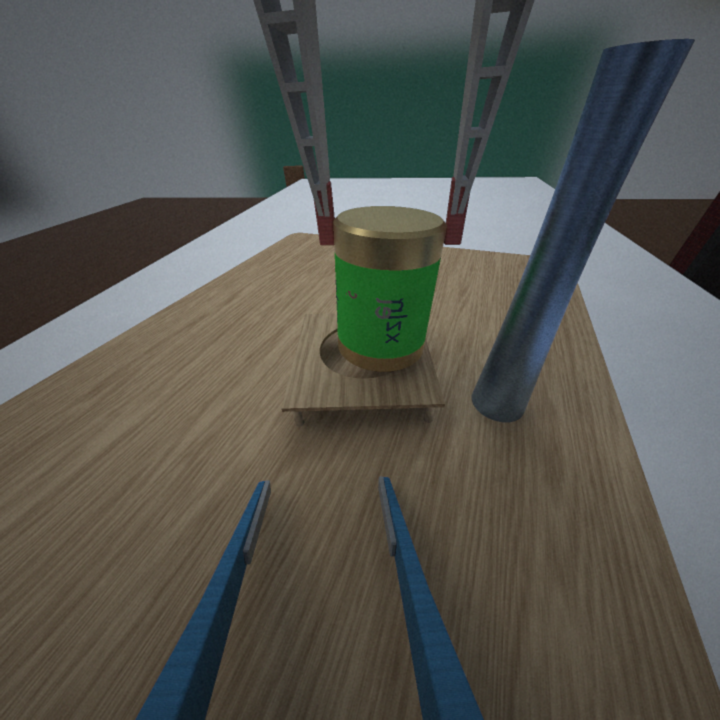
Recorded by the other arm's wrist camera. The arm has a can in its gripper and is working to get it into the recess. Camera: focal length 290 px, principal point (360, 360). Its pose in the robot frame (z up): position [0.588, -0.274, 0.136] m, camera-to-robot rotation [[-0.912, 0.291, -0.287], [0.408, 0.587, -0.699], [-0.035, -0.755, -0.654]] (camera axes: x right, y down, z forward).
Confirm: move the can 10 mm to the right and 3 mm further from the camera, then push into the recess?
Not yet. That move goes the wrong way. Swing the can's tail end 2.9° to the left, pivoting on its bottom. Move the can 10 mm to the left and 3 mm further from the camera. Then push it straight in.
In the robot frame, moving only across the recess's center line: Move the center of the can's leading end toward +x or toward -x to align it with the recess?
+x
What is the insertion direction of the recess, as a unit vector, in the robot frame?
[0.00, 0.00, -1.00]
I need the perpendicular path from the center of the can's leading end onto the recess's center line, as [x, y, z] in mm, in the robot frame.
[7.9, -7.2, 0.0]
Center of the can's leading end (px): (380, 346)
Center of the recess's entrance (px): (364, 347)
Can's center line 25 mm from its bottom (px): (382, 311)
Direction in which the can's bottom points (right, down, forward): [-0.02, 0.78, 0.63]
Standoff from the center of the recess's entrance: 3 mm
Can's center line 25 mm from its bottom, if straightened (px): (380, 311)
